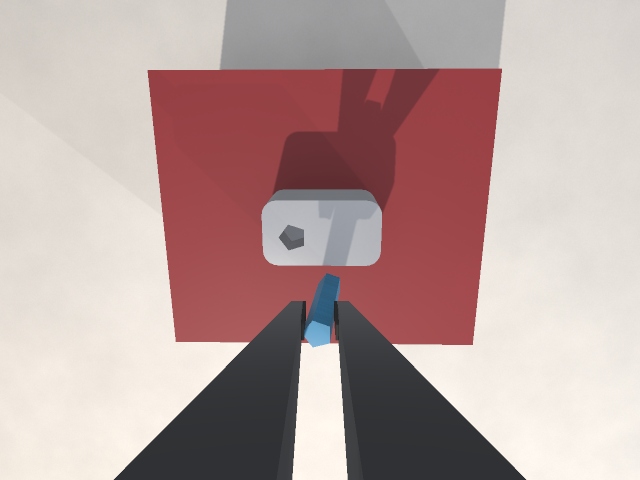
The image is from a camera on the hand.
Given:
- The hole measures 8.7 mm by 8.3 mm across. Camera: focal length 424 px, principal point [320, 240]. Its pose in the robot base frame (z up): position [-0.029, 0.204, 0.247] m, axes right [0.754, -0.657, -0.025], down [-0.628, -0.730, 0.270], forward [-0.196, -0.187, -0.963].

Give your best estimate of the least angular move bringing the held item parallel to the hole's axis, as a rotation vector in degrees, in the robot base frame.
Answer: [4, 4, 0]
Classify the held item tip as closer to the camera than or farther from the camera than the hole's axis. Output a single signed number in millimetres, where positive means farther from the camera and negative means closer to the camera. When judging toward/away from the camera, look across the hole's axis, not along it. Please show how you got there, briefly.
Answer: Tip at [330, 283], hole at [292, 237]
Gap along the axis ≈ 1.4 mm
Pushed straight in, it lands at [330, 282]
Its miss has a component of 39.0 px farther from the camera
Scale that way ≈ 2.9 px/mm
Offset = 39.0 / 2.9 = 13.4 mm
=> 13.4
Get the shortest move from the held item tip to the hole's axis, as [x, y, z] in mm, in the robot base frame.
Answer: [0.8, 19.6, 0.0]
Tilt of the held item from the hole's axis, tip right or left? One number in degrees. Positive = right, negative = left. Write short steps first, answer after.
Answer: Tip at [330, 283]
30 mm back along its center line: [319, 325]
If it were straight, that would be at [330, 326]
The difference has a component of 10.3 px left
At about 3.83 px/mm, that's 10.3 / 3.83 = 2.7 mm
Its tail end leans asin(2.7 / 30) = 5° that way, so its tip points right
=> 5
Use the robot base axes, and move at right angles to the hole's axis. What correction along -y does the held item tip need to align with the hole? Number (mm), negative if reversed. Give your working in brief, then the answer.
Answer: Move right ≈ -14.2 mm, along [0.66, -0.75, 0.00]
Move farther from the camera ≈ -13.4 mm, along [-0.75, -0.66, 0.00]
y: -14.2 × -0.75 + -13.4 × -0.66 = 19.5 mm
=> -19.5
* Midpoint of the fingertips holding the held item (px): [320, 308]
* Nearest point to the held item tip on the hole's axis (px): [292, 238]
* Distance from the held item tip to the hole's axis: 19.6 mm
